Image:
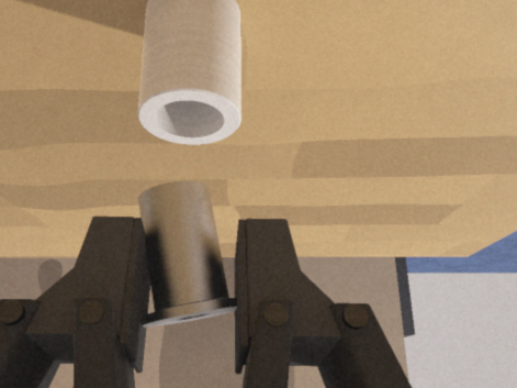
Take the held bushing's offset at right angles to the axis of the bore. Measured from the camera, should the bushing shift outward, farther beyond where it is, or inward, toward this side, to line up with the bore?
Outward
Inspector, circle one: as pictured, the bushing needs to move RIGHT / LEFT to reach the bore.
Right
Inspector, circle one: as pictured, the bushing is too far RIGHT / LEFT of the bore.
Left
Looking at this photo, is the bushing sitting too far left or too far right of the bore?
It's sitting too far left.
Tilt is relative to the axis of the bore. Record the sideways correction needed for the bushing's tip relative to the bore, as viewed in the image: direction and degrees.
Right, 11°
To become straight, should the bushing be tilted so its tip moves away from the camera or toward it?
It should be tilted so its tip moves away from the camera.
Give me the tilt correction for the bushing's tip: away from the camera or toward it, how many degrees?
Away from the camera, 3°
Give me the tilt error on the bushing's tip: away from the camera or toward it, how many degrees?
Toward the camera, 3°
